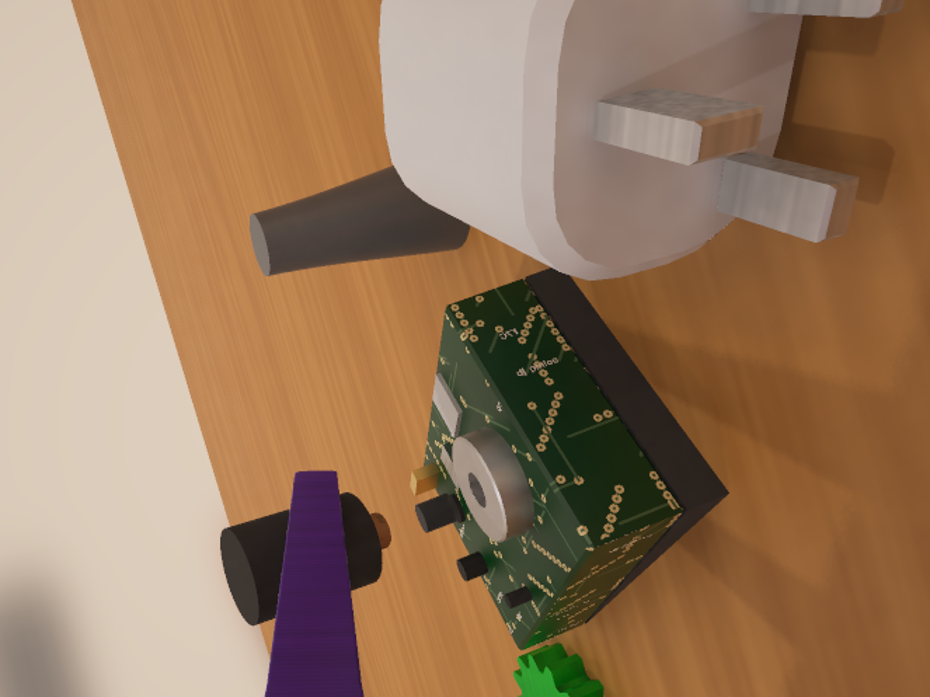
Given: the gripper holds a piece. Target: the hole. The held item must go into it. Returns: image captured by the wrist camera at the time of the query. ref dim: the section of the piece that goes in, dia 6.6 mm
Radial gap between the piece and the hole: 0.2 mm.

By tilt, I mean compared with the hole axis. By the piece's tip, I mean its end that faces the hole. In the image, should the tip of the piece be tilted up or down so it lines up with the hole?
up
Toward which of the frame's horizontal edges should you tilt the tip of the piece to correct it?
Toward the top edge
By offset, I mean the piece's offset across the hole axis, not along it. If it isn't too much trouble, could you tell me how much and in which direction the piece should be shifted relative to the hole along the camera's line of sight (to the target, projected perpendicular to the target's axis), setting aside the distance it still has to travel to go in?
3.8 mm away from the camera
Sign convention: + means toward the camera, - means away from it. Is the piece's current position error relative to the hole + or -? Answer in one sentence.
The error is +.
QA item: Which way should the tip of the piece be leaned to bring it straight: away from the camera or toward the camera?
The tip should be leaned 17° toward the camera.
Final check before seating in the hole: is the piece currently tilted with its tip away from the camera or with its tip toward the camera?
It is tilted with its tip 17° away from the camera.
